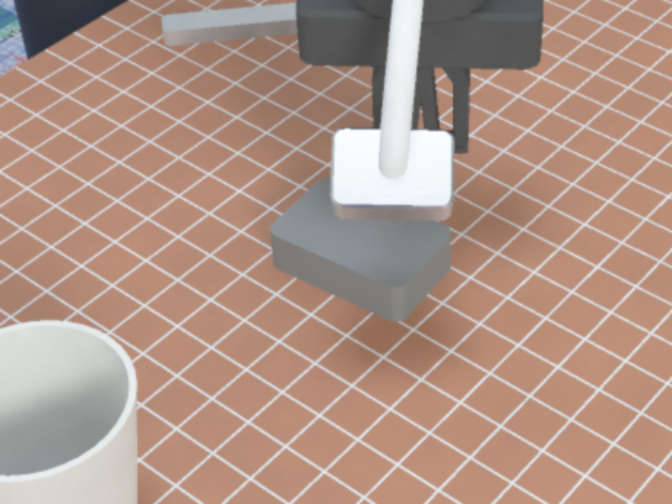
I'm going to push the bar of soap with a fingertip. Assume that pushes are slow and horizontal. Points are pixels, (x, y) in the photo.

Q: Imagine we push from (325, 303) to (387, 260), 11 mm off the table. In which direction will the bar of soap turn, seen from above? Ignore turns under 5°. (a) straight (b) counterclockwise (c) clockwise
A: b
